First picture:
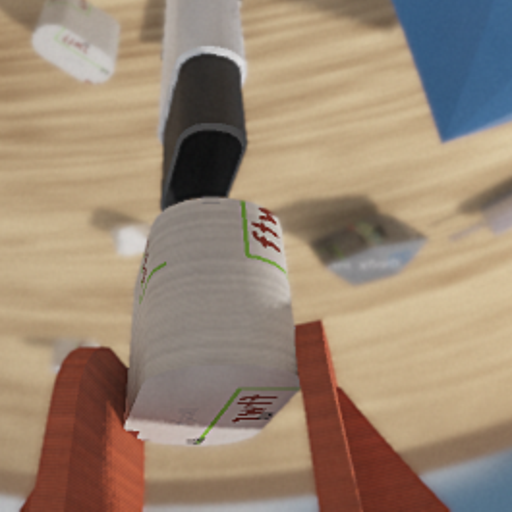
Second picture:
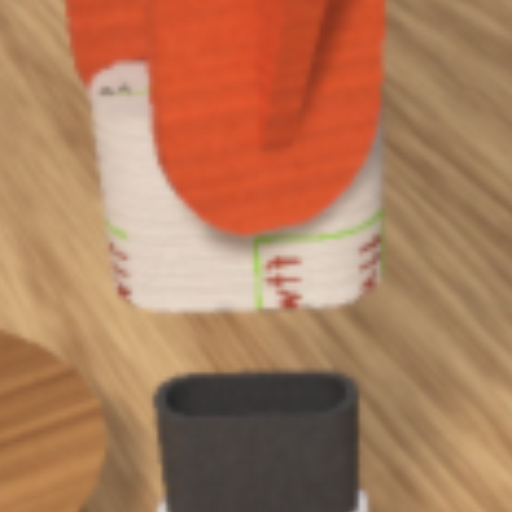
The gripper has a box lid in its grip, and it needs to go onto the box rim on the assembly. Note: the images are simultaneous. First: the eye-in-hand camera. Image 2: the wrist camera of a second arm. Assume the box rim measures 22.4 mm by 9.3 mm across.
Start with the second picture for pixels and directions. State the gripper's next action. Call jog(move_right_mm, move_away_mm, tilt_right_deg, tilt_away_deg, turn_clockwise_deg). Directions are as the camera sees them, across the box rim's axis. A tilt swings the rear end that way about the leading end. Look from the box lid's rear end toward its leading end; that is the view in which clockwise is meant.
jog(0.0, 0.0, 0, 0, 0)

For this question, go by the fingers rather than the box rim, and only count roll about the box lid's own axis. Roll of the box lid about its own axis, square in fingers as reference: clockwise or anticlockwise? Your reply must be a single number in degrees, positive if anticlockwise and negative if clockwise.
-25.1

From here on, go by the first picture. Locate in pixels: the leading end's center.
(203,262)

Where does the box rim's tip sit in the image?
(201,178)

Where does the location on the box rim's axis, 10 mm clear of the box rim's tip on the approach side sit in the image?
(202,234)

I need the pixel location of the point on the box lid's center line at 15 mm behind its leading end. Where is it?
(205,368)

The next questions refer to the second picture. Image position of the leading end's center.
(247,275)

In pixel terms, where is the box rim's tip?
(255,394)

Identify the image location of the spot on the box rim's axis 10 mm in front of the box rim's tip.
(250,314)

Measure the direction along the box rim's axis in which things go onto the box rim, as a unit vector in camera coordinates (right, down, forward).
[0.05, 0.73, 0.68]

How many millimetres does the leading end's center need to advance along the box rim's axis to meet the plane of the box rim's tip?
15 mm

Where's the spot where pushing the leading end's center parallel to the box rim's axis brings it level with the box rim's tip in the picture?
(255,394)

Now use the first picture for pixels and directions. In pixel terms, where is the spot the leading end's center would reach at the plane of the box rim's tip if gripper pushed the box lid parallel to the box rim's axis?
(201,178)
